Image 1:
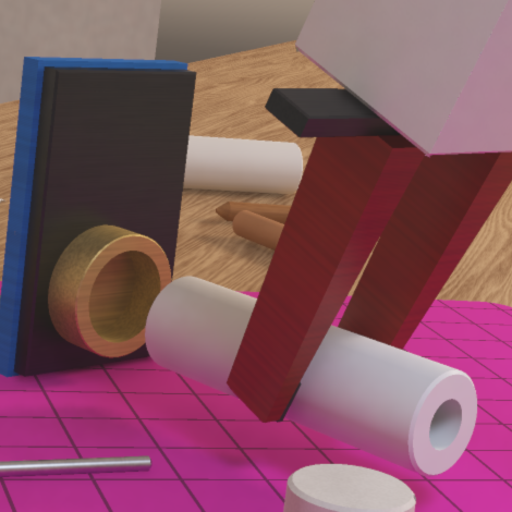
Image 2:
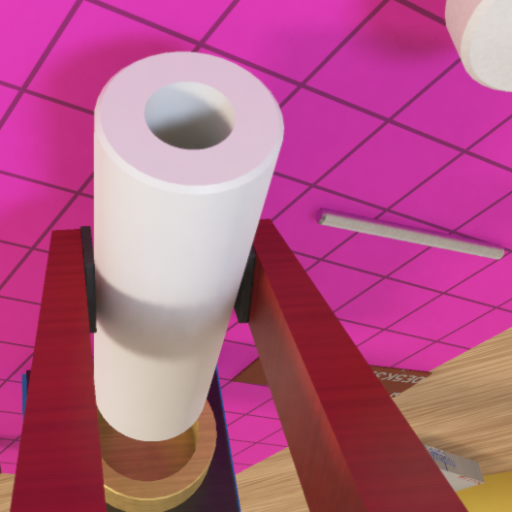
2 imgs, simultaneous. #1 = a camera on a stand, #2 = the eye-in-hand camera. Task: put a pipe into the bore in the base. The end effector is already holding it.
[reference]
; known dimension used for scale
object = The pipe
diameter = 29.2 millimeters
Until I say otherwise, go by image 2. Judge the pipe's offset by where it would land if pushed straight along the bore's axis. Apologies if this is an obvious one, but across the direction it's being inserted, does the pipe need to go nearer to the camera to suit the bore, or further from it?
nearer
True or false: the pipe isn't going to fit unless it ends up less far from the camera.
True
